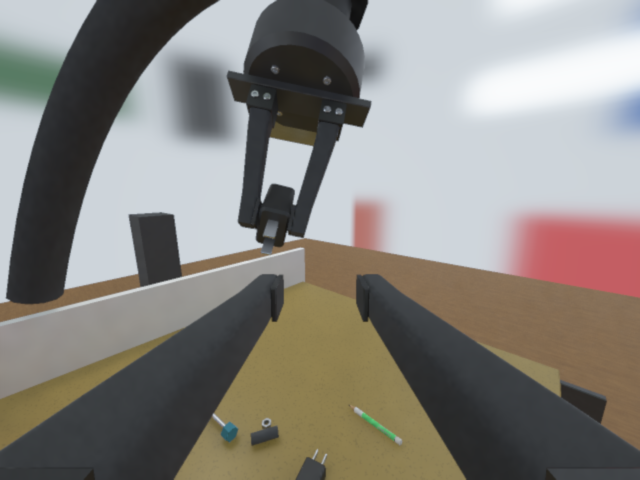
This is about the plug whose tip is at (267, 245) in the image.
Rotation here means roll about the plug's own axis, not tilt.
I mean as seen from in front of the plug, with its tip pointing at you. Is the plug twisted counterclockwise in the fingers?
No

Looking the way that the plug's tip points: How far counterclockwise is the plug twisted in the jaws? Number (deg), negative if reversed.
5
